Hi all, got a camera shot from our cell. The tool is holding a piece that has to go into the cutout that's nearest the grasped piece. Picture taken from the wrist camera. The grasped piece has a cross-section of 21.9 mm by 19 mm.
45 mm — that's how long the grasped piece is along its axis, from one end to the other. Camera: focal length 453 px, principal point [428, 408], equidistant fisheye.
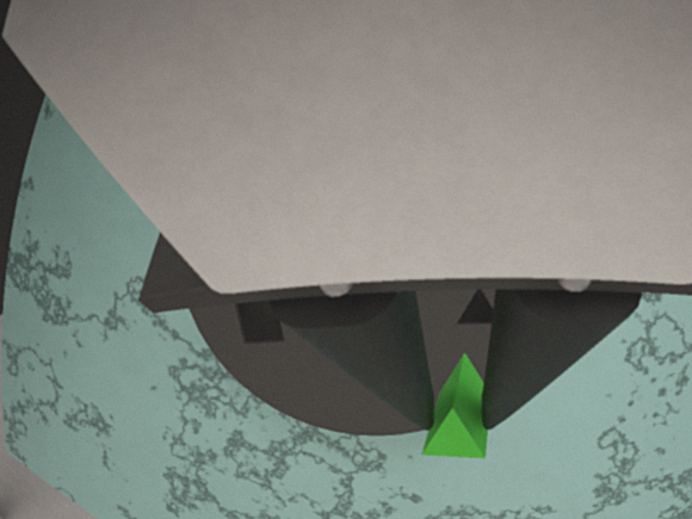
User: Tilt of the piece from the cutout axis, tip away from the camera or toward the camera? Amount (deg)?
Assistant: away, 4°

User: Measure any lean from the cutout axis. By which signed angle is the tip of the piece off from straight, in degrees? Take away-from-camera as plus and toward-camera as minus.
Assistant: +4°
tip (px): [464, 380]

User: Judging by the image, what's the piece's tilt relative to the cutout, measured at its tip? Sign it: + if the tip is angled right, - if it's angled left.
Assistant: 6°

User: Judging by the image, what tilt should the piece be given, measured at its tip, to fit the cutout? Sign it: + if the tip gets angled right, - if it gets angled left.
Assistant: -6°
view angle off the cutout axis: 22°

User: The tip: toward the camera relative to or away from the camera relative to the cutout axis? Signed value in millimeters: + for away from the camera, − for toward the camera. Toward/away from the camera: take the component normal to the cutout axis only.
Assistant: 8.7
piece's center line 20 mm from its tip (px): [460, 404]
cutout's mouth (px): [479, 312]
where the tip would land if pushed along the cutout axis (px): [462, 329]
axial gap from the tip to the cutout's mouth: 53.1 mm
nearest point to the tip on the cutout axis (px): [486, 360]
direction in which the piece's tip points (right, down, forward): [0.16, -0.50, 0.85]
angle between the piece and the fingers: 46°
